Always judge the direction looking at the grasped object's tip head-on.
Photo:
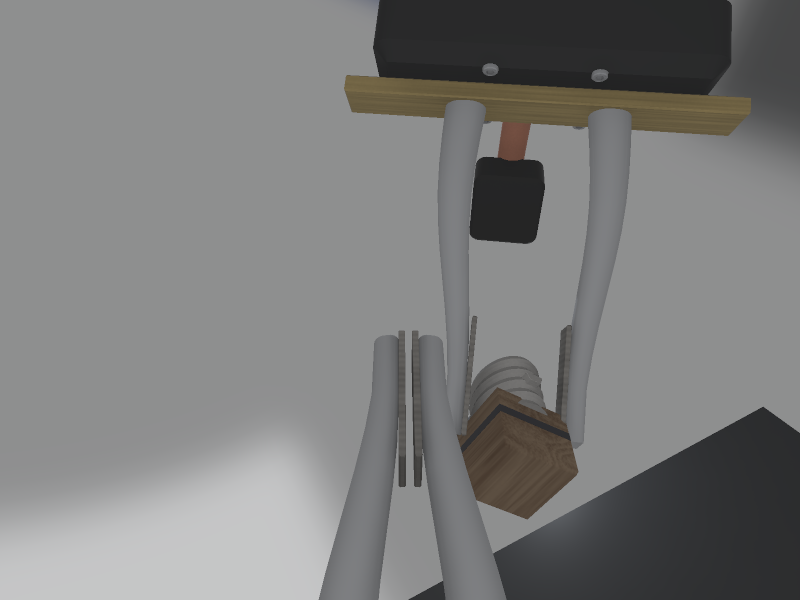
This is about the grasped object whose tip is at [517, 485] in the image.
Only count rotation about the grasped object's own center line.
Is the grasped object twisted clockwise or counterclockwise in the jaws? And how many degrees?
Clockwise, 27.2 degrees

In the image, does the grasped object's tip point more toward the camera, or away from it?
Toward
